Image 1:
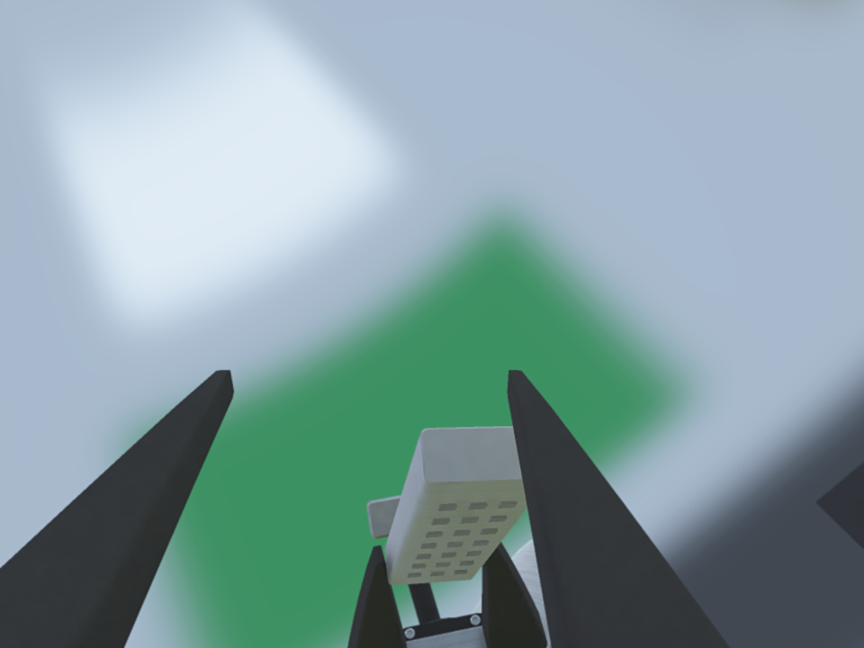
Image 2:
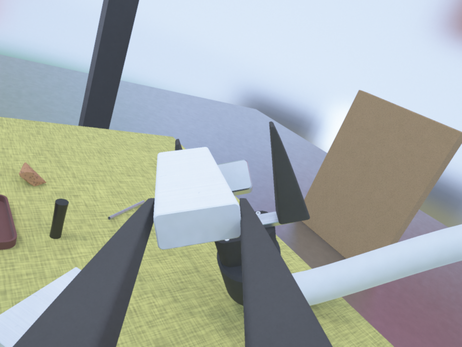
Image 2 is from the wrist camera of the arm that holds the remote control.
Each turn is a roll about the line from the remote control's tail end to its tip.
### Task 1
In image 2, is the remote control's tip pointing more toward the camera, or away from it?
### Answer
Away
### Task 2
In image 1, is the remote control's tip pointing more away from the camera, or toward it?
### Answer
Toward
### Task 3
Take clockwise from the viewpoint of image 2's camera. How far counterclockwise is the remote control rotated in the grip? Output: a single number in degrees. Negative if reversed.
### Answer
5
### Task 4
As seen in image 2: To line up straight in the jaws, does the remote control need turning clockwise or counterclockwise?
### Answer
Clockwise
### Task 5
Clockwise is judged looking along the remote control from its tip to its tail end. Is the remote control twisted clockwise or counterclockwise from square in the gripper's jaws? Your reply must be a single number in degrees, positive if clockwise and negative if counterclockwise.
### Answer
5
